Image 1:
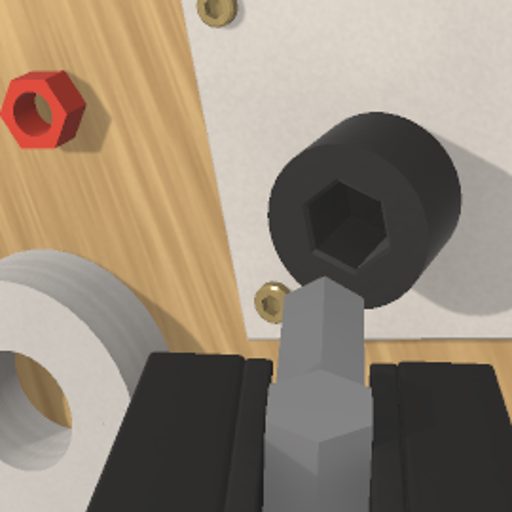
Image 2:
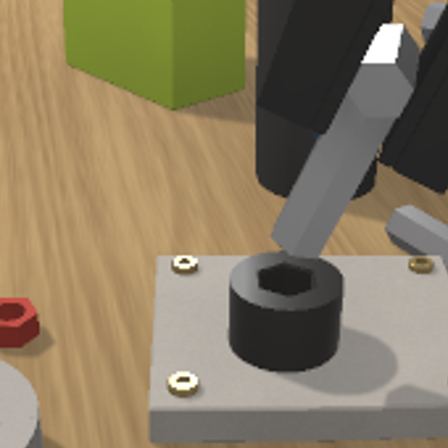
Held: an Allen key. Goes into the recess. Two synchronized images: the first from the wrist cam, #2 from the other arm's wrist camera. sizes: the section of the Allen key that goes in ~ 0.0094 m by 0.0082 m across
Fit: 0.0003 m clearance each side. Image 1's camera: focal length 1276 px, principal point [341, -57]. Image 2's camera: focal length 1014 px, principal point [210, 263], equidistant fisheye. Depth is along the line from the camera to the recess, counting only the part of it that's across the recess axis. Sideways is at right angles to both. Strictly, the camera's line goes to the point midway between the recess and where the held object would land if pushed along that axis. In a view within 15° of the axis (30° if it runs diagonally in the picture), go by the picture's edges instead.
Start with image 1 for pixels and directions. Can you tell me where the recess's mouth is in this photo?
[346, 227]
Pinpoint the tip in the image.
[323, 314]
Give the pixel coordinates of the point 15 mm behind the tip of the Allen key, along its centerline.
[319, 400]
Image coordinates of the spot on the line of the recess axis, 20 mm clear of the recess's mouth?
[269, 302]
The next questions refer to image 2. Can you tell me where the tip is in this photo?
[295, 242]
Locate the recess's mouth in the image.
[287, 279]
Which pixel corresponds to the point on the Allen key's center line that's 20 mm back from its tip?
[348, 142]
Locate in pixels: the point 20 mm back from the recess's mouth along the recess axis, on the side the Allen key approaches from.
[292, 170]
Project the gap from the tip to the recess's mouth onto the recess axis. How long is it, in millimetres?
10.1 mm
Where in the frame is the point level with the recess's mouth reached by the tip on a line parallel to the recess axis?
[292, 297]
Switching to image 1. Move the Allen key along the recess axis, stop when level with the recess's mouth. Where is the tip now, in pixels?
[358, 275]
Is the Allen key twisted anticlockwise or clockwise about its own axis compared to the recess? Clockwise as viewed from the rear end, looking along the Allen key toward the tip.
Clockwise
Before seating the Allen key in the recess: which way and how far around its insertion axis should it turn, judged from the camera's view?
counterclockwise 14.2°
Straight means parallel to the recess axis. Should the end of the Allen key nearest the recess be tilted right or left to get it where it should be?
right
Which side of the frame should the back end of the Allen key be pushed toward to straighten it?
Left
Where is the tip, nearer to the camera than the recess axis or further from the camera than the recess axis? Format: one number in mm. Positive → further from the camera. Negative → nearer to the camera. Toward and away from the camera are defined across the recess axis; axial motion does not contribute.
3.2
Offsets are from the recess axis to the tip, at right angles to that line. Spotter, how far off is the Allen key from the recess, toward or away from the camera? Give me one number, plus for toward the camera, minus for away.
-3.2 mm
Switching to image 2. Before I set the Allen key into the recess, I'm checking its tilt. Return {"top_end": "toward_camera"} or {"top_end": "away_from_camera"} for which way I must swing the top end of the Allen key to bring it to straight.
{"top_end": "away_from_camera"}
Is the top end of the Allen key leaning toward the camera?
Yes
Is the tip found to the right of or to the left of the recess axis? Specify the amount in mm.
1.0 mm right
